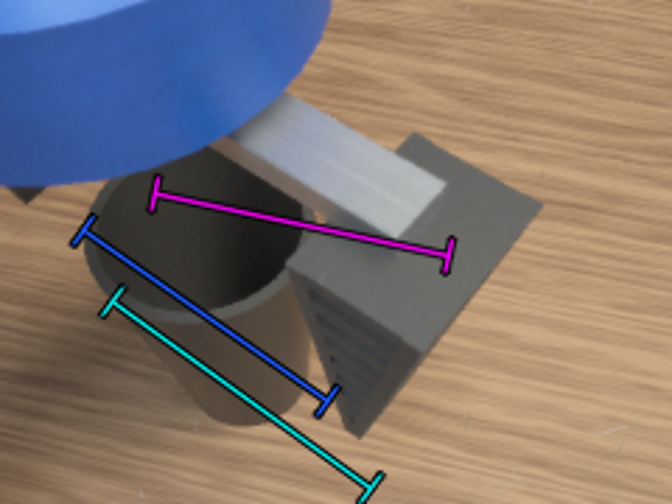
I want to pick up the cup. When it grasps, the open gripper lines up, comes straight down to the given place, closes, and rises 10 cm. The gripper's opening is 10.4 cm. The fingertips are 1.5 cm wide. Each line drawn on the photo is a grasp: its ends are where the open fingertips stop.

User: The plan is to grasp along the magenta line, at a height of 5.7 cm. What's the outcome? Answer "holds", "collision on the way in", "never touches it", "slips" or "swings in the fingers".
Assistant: slips
